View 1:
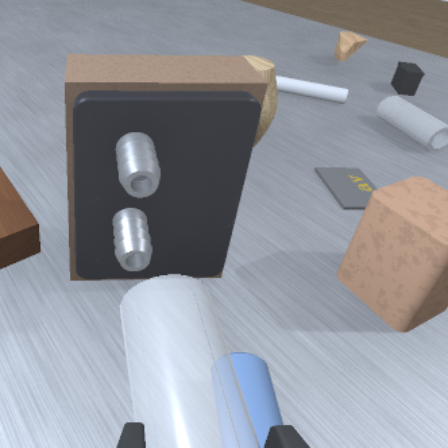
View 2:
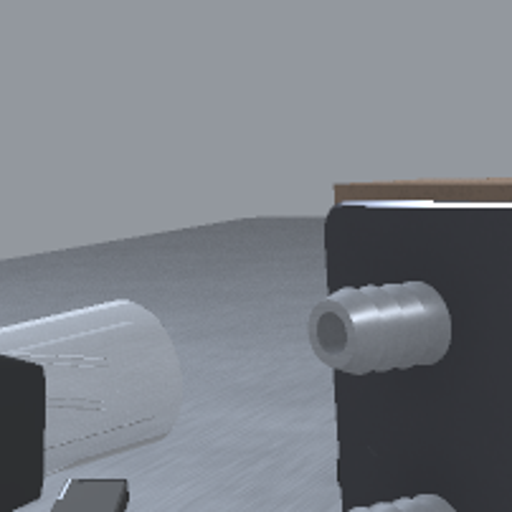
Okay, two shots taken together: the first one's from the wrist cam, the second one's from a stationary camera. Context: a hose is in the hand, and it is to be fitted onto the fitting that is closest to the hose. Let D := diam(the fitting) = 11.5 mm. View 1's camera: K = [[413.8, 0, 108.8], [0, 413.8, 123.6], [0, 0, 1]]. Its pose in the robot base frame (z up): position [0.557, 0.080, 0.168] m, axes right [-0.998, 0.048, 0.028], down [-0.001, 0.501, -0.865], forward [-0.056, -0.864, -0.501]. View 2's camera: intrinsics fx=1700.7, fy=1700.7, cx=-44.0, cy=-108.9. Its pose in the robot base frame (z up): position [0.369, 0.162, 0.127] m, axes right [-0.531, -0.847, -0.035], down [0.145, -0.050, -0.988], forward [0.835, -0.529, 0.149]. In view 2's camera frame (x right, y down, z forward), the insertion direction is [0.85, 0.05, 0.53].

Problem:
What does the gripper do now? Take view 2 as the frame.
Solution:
Swing the hose's back end 6° toward the top of the picture and 3° away from the viewer, pivoting on its leading end. Shift the hose 1.6 mm toward the top of the picture. Then slide it straight on.
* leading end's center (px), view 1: (164, 301)
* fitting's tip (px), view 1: (141, 184)
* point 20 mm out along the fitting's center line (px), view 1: (151, 241)
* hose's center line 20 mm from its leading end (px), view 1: (191, 421)
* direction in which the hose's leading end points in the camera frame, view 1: [-0.11, -0.58, 0.81]
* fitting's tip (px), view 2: (331, 333)
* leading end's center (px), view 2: (135, 370)
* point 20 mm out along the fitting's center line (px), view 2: (217, 347)
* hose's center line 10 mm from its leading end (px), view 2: (73, 387)
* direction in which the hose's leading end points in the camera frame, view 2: [0.81, -0.04, 0.59]
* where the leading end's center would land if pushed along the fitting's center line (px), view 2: (335, 345)
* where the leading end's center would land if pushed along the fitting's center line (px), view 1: (143, 188)
